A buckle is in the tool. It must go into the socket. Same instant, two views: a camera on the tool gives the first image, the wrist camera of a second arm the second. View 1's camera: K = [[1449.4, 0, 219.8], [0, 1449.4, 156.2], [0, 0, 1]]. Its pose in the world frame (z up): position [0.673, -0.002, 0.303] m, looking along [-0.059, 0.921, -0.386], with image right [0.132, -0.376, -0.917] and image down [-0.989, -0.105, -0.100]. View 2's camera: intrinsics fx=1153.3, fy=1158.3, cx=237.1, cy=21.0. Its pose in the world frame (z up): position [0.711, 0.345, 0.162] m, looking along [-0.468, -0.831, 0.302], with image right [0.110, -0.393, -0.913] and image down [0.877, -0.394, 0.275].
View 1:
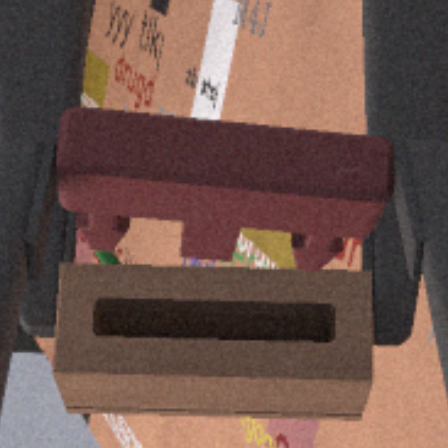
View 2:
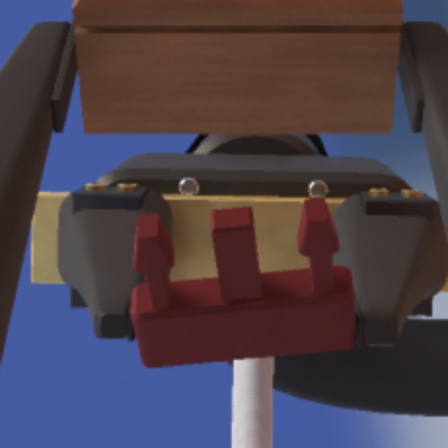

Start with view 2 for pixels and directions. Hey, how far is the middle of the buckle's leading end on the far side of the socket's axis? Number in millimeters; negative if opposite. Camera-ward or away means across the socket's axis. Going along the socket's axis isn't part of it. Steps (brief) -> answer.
View 2: leading end at [231, 217], socket at [237, 101]
View 1: leading end at [206, 242], socket at [214, 319]
Let g be the gap along the axis, d the offset away from view 2's camera, and s the offset to the right in view 2
s ≈ -1.0 mm
In view 2 it looks 18.8 mm out along the axis: 0.79 g - 0.61 d = 18.8
In view 1 it looks 10.3 mm out along the axis: 0.32 g - 0.95 d - 0.05 s = 10.3
Solving: g = 20.9 mm, d = -3.7 mm
Final answer: -3.7
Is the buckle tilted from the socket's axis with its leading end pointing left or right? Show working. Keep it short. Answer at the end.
Leading end at [231, 217]
30 mm back along its center line: [247, 335]
If it were straight, that would be at [232, 342]
The difference has a component of 15.3 px right
At about 5.6 px/mm, that's 15.3 / 5.6 = 2.7 mm
Its tail end leans asin(2.7 / 30) = 5° that way, so its leading end points left
Final answer: Left
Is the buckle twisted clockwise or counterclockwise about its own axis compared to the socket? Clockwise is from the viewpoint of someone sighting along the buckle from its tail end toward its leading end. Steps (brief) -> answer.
Across its leading end, its midline runs from [137, 226] to [326, 208]
Matched to the socket, that would run from [137, 223] to [326, 211]
So it's rolled about 2° clockwise
Final answer: Clockwise
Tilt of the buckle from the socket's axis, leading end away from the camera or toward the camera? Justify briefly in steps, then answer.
Leading end at [231, 217]
30 mm back along its center line: [247, 335]
If it were straight, that would be at [232, 342]
The difference has a component of 6.4 px away from the camera
At about 4.39 px/mm, that's 6.4 / 4.39 = 1.5 mm
Its tail end leans asin(1.5 / 30) = 3° that way, so its leading end points toward the camera
Final answer: Toward
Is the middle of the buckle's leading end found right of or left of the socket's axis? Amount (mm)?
Left, 1.0 mm
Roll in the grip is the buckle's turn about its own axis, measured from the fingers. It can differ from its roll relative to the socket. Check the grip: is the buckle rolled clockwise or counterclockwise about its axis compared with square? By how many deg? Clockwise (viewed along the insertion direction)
Clockwise, 4°
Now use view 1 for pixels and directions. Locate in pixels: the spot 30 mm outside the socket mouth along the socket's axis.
[212, 243]
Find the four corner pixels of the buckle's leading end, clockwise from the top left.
[92, 212], [322, 235], [321, 272], [88, 249]
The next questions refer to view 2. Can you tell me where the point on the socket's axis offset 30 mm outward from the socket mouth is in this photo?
[237, 241]
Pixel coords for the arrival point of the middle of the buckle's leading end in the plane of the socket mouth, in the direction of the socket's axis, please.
[231, 116]
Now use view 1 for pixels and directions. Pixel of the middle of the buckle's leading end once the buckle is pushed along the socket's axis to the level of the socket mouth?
[208, 294]
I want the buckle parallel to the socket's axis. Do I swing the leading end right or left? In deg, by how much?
Right, 5°
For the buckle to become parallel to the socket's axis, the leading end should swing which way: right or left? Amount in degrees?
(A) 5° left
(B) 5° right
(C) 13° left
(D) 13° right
B
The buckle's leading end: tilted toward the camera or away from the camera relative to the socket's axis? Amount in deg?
Away, 3°
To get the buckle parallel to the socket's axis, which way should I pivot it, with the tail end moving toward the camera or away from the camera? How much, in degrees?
Away, 3°
